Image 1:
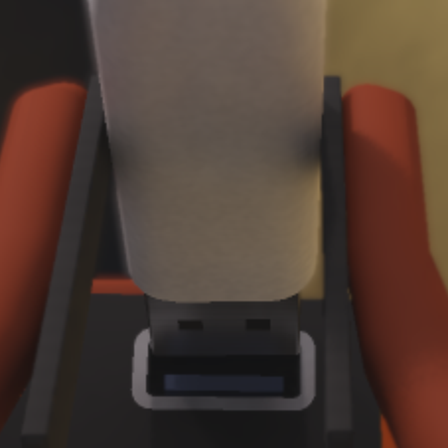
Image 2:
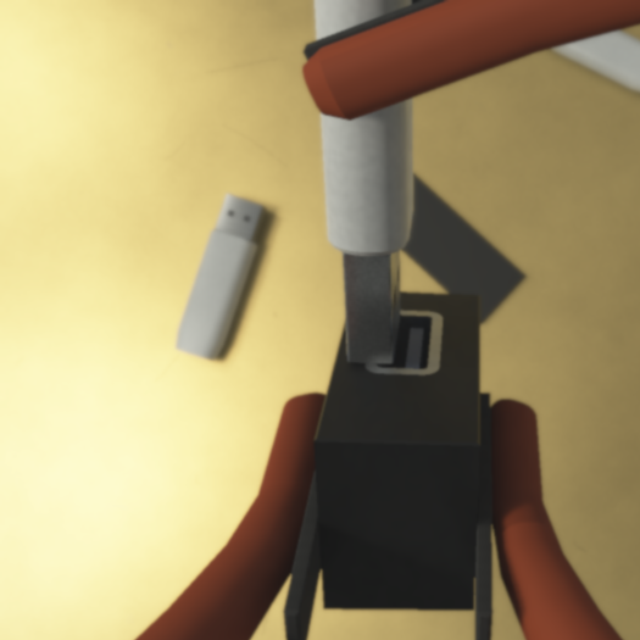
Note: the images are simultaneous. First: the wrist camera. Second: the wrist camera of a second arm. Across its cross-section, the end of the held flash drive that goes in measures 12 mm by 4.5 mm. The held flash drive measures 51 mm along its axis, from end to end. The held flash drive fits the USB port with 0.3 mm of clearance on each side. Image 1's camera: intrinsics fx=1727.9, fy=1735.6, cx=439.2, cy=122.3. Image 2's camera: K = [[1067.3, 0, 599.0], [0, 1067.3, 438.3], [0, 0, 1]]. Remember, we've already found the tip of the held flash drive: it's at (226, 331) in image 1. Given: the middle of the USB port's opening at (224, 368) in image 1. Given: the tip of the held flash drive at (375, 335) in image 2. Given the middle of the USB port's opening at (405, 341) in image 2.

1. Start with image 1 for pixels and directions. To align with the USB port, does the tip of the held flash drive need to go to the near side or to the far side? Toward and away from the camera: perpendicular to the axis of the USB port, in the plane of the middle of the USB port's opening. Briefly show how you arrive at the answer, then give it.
Image 1: leading end at (226, 331), USB port at (224, 368)
Image 2: leading end at (375, 335), USB port at (405, 341)
Let g be the gap along the axis, d the offset away from image 1's camera, and s the offset to the right in image 1
s ≈ 0.0 mm
In image 1 it looks 3.0 mm out along the axis: 0.43 g + 0.9 d = 3.0
In image 2 it looks 0.5 mm out along the axis: 0.9 g + 0.04 d + 0.44 s = 0.5
Solving: g = 0.4 mm, d = 3.1 mm
Answer: near side
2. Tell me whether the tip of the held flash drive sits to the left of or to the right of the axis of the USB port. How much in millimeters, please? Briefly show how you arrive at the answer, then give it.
Leading end at (226, 331), USB port at (224, 368)
Gap along the axis ≈ 0.4 mm
Pushed straight in, it lands at (226, 334)
Its miss has a component of 0.3 px right
Scale that way ≈ 12.24 px/mm
Offset = 0.3 / 12.24 = 0.0 mm
Answer: 0.0 mm
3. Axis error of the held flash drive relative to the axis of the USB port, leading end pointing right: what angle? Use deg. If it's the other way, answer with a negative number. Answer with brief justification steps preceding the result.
Leading end at (226, 331)
30 mm back along its center line: (215, 132)
If it were straight, that would be at (237, 134)
The difference has a component of 22.0 px left
At about 14.78 px/mm, that's 22.0 / 14.78 = 1.5 mm
Its back end leans asin(1.5 / 30) = 3° that way, so its leading end points right
Answer: 3
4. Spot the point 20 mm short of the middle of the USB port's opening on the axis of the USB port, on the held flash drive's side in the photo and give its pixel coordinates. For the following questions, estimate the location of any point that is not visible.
(230, 249)
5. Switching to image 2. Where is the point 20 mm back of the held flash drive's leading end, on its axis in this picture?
(369, 146)
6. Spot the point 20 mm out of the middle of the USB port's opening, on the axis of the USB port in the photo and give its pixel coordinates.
(405, 150)
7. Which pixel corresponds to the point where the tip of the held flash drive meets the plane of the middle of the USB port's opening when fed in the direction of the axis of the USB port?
(375, 339)
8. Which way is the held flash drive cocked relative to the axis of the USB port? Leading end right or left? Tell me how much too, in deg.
0°
